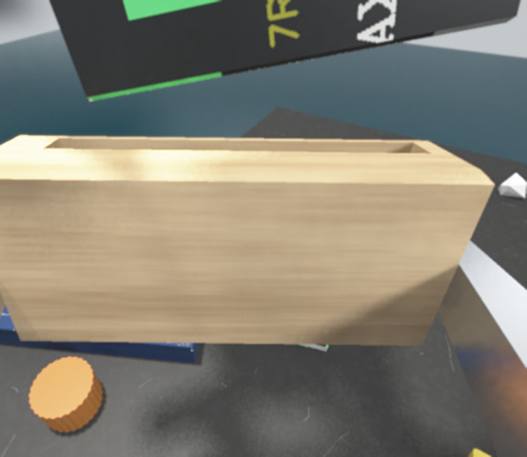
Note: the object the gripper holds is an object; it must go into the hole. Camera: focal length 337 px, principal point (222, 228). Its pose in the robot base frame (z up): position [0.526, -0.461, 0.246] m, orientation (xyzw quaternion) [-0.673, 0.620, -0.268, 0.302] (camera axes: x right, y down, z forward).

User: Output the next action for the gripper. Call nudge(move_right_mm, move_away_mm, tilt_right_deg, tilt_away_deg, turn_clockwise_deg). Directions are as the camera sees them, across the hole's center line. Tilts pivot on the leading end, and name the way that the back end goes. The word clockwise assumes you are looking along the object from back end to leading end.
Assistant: nudge(-8.8, -2.8, 10, 4, -2)

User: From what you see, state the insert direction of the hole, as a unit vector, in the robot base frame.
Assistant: [-0.21, 0.01, -0.98]

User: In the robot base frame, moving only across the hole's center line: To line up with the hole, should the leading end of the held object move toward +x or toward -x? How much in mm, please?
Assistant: 2.6 mm -x

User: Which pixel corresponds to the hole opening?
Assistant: (236, 145)

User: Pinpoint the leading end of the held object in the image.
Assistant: (282, 62)

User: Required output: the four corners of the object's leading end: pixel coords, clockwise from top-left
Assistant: (91, 100), (100, 94), (490, 20), (509, 22)

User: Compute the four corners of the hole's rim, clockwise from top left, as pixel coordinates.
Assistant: (41, 148), (58, 138), (413, 142), (432, 153)

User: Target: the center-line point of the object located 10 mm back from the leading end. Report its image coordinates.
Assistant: (278, 4)

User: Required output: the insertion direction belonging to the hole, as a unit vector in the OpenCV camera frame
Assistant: [-0.01, 0.86, 0.51]

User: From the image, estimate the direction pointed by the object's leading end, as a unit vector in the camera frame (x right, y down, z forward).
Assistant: [0.18, 0.82, 0.55]

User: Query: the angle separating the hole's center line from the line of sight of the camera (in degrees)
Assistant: 73

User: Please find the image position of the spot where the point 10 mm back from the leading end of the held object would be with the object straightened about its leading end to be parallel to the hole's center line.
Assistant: (288, 3)

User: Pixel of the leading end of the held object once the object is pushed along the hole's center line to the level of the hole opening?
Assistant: (275, 143)
